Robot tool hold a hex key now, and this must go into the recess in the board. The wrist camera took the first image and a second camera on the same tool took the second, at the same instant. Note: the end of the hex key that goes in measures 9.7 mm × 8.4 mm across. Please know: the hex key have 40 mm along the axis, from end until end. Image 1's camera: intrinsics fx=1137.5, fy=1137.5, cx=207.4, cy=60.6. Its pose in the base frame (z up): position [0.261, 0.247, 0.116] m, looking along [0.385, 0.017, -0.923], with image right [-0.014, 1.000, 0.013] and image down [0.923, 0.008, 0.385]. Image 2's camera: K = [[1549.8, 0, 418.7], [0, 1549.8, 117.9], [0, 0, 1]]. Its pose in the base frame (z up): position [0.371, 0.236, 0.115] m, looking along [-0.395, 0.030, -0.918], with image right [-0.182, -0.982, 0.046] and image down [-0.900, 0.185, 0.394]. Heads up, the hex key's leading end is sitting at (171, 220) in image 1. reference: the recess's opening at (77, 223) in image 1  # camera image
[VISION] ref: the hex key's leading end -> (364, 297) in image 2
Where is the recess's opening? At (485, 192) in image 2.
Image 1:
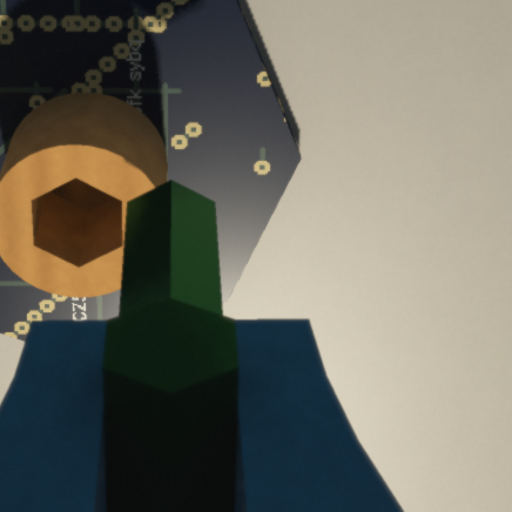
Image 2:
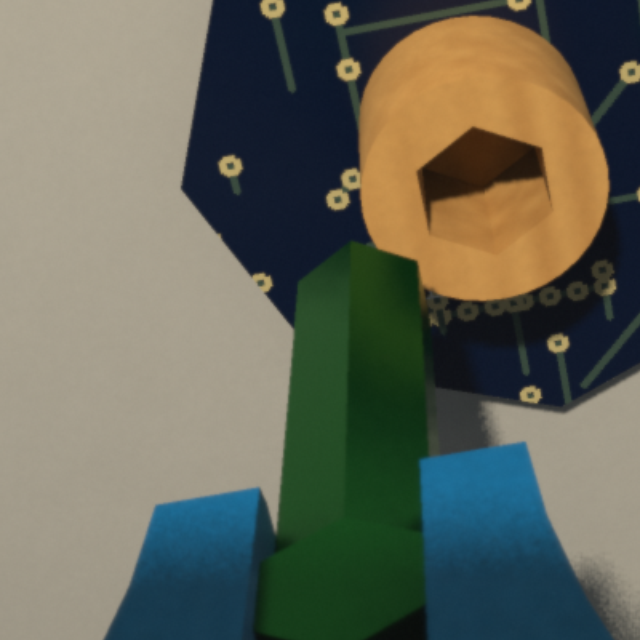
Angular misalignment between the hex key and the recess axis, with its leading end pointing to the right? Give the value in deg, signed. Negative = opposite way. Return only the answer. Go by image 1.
-1
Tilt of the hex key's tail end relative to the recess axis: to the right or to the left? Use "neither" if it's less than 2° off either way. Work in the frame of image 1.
neither
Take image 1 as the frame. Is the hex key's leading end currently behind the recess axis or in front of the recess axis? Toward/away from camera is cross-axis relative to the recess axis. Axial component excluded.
In front
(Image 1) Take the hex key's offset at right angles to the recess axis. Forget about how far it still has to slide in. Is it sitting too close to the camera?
Yes
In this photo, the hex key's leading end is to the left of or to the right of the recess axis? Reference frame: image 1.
Right
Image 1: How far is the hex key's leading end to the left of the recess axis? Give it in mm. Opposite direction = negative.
-9.2
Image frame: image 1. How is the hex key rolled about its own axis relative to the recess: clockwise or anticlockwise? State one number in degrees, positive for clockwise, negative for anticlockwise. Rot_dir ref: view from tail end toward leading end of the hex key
0
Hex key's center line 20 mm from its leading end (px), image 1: (170, 350)
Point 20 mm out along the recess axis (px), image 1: (55, 344)
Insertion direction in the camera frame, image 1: [-0.01, -0.38, 0.92]
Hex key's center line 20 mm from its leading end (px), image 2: (363, 468)
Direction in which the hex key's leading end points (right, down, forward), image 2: [-0.03, -0.39, 0.92]
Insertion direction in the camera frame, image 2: [-0.05, -0.39, 0.92]
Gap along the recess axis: 5.5 mm
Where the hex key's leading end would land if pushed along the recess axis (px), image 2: (363, 259)
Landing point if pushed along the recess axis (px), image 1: (172, 192)
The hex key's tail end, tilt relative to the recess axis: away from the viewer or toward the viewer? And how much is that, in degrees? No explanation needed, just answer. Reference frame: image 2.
0°
